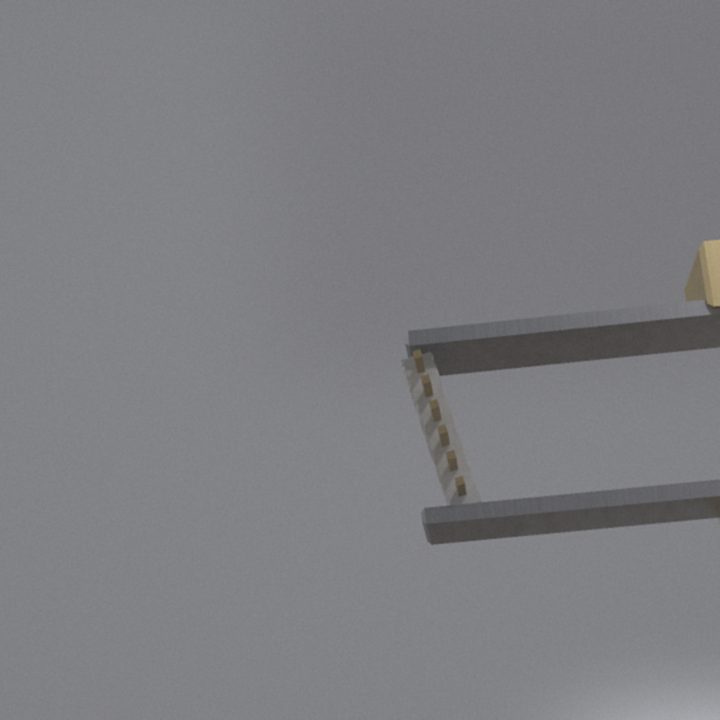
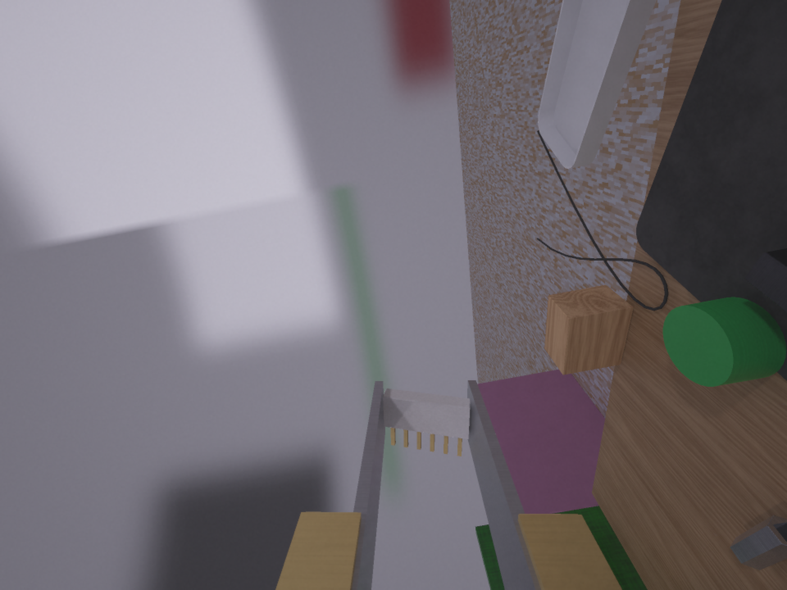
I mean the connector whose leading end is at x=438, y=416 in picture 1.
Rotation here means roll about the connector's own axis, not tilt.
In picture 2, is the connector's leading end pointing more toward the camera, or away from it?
Away

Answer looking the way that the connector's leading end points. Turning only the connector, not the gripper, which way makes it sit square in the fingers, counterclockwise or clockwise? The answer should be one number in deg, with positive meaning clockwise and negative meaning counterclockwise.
-12.4
